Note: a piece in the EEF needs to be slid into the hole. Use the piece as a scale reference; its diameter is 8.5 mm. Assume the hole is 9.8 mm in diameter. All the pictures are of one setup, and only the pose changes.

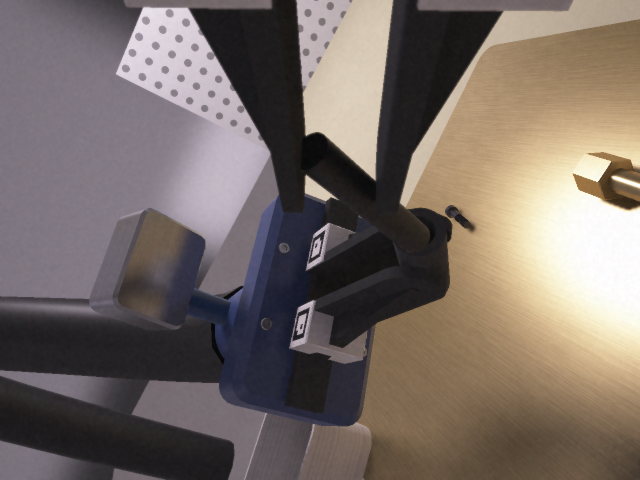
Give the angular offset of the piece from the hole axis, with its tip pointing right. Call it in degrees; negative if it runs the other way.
21
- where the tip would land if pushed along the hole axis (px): (418, 253)

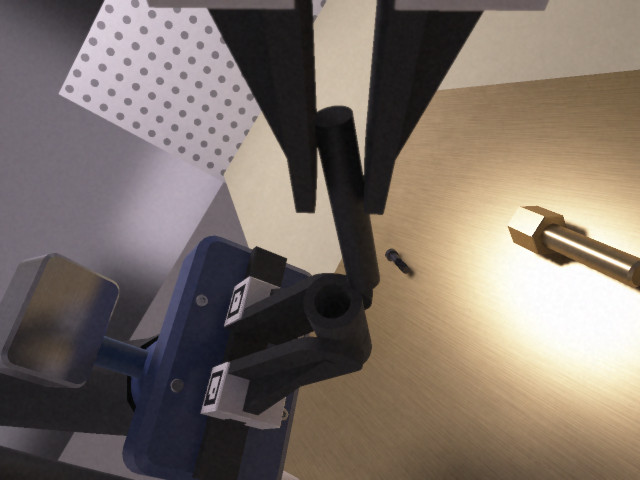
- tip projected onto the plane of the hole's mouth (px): (364, 284)

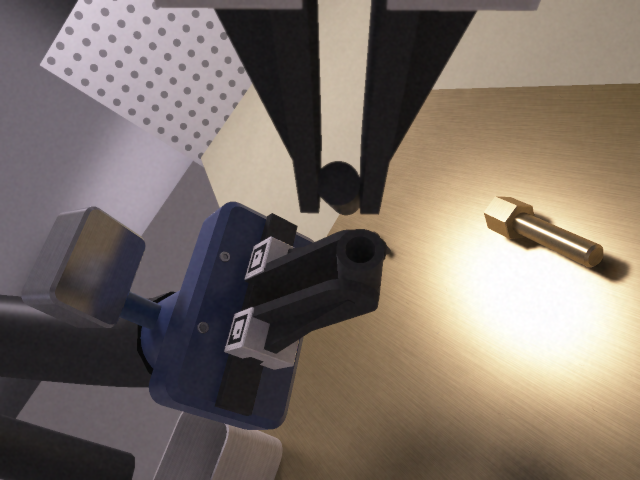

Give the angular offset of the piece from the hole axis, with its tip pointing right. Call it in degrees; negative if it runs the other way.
1
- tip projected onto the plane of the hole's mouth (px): (347, 246)

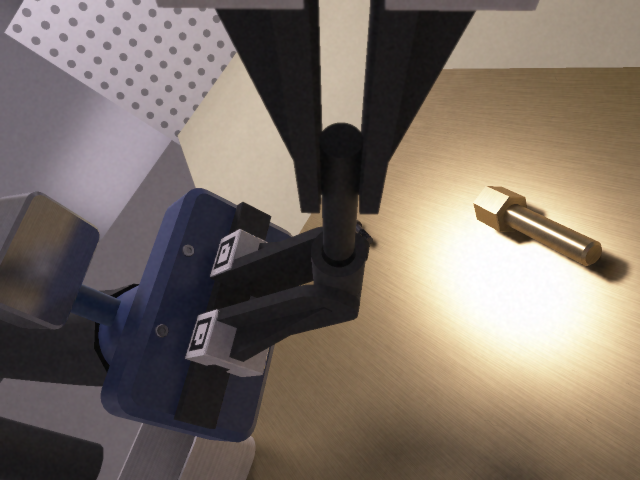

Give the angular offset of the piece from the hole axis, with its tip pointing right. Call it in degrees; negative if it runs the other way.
0
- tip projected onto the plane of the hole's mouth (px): (338, 251)

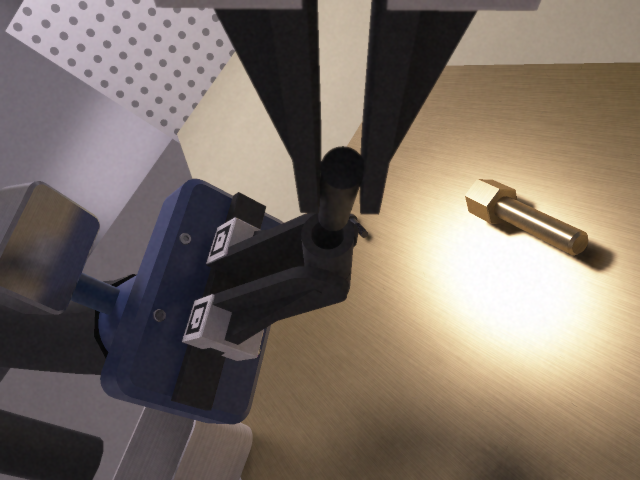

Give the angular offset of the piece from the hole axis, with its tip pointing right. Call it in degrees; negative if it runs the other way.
-2
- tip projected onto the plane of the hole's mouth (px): (333, 230)

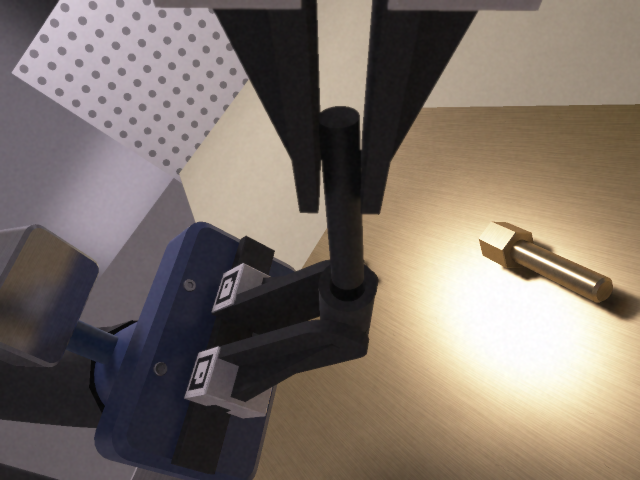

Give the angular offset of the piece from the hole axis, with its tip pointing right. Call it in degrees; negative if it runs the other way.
4
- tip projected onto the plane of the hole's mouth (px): (347, 283)

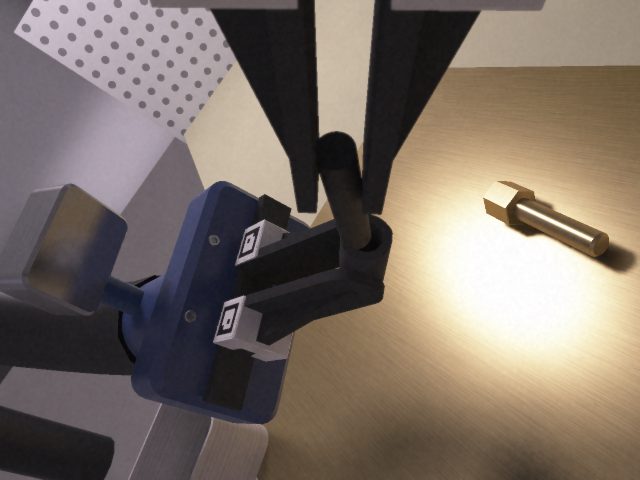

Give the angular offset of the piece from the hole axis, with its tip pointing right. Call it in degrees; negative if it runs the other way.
6
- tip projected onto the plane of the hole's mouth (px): (354, 250)
